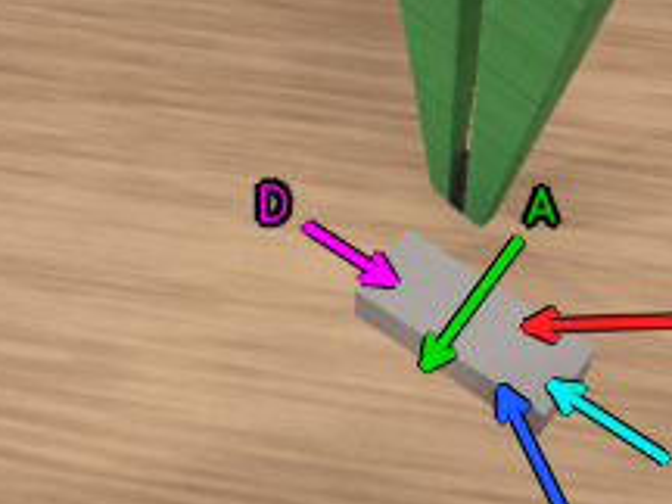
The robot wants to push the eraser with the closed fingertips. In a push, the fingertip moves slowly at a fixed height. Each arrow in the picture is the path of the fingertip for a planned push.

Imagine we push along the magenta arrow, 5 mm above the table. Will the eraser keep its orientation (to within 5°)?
Yes
